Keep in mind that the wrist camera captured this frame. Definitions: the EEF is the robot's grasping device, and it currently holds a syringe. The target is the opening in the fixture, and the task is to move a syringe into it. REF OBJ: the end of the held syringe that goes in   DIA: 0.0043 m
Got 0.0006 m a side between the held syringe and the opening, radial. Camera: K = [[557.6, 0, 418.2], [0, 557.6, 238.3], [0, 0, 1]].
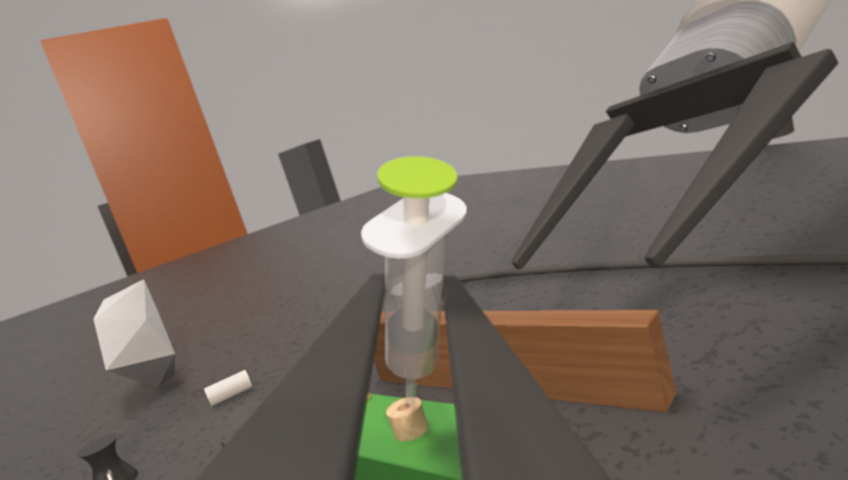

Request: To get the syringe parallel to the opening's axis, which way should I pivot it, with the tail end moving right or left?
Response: left

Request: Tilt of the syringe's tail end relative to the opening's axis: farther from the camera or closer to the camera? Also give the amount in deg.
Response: 26° closer

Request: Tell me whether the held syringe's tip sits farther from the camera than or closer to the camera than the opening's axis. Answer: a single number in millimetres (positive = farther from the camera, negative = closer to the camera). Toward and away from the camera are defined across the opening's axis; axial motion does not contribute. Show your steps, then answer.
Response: Tip at [410, 401], opening at [403, 407]
Gap along the axis ≈ 2.9 mm
Pushed straight in, it lands at [412, 408]
Its miss has a component of 4.3 px closer to the camera
Scale that way ≈ 1.25 px/mm
Offset = 4.3 / 1.25 = 3.4 mm
Answer: -3.4
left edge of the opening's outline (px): [396, 409]
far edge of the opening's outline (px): [402, 404]
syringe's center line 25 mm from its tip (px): [412, 354]
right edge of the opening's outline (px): [410, 404]
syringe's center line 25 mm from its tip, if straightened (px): [390, 341]
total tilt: 29°
